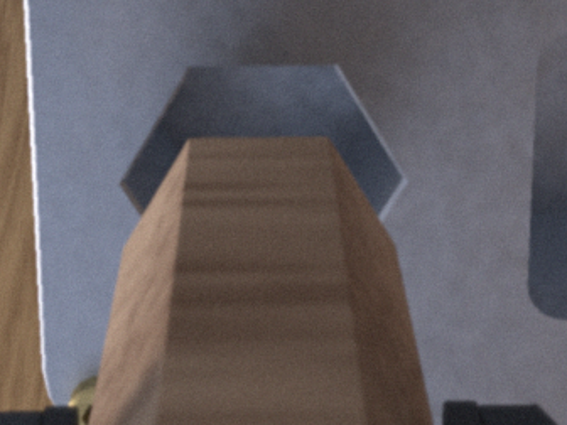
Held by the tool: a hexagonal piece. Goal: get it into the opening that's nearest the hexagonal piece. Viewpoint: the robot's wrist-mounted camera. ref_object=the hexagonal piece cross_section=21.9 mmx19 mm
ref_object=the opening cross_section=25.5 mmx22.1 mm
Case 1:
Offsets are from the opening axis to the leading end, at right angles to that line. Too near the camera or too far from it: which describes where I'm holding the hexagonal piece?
Too near the camera.
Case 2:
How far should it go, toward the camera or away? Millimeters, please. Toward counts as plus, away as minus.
-1.1 mm
